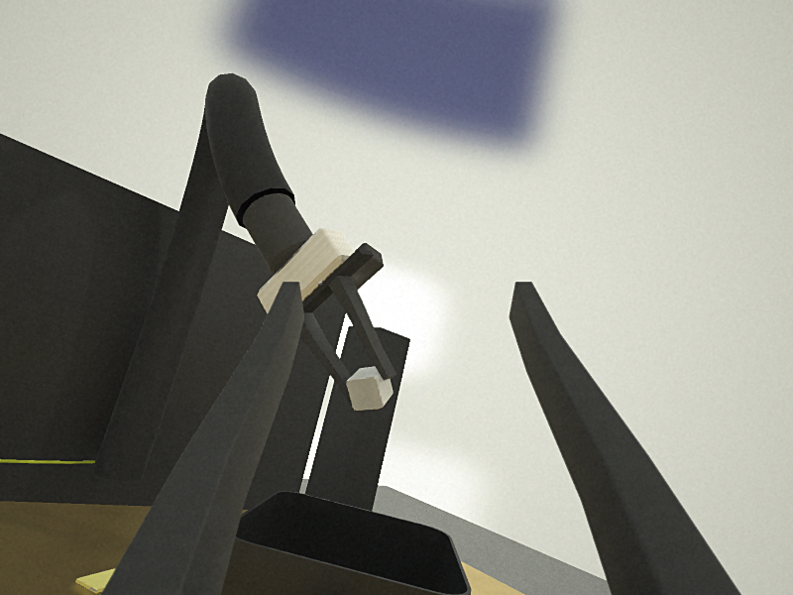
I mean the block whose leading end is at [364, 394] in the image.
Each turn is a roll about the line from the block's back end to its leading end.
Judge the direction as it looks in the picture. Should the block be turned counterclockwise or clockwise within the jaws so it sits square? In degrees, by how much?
28.0° counterclockwise

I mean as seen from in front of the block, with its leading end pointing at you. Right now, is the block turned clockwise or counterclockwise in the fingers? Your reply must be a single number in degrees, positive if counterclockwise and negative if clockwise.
-28.0
